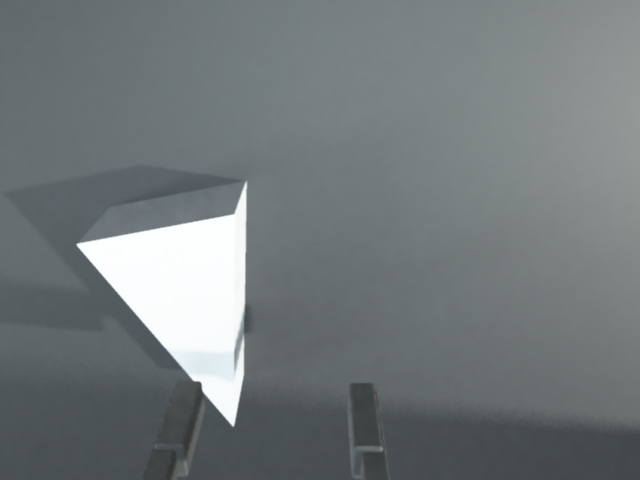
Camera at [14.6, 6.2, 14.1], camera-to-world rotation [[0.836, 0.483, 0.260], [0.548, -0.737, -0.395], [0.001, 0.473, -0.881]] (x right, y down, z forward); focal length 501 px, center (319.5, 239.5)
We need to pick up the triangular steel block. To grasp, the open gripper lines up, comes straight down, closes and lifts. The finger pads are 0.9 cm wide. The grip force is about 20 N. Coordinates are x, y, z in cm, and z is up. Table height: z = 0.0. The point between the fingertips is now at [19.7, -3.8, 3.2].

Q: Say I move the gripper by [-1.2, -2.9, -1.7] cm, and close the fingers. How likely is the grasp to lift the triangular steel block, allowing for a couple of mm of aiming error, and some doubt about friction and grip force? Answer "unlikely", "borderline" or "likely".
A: borderline

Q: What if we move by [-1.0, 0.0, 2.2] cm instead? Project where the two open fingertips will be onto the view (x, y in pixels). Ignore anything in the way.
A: [150, 443] and [319, 445]

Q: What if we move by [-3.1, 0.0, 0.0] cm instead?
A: [105, 351] and [258, 353]
